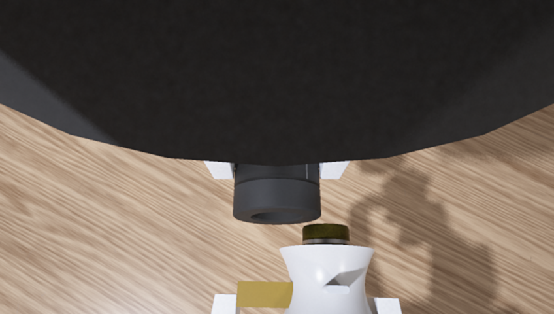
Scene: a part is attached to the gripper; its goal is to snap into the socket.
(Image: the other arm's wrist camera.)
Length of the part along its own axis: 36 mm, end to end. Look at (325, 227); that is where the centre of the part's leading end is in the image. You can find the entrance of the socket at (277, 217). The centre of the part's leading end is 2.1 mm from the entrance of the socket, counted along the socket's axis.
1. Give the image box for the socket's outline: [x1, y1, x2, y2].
[252, 212, 301, 221]
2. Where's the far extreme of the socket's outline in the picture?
(278, 221)
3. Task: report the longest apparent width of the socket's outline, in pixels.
49 px
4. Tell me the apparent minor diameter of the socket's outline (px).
10 px
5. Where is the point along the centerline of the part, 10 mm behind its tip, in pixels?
(326, 267)
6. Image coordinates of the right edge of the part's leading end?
(347, 227)
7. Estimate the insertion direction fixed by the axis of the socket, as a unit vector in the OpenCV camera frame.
[0.00, -0.93, 0.36]
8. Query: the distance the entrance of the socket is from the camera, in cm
8.6 cm
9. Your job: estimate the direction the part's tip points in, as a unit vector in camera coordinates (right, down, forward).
[0.02, -0.93, 0.36]
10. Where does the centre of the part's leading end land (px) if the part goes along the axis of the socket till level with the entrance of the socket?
(324, 219)
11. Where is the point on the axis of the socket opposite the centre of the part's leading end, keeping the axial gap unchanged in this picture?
(277, 225)
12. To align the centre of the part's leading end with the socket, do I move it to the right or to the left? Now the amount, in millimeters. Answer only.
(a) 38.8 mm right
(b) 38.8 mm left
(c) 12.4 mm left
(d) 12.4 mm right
c
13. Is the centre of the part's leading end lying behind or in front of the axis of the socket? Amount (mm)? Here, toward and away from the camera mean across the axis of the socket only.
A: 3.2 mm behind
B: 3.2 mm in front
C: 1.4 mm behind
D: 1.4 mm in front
A
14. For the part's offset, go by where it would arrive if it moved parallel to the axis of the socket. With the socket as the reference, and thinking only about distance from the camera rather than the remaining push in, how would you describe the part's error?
Further from the camera than the target
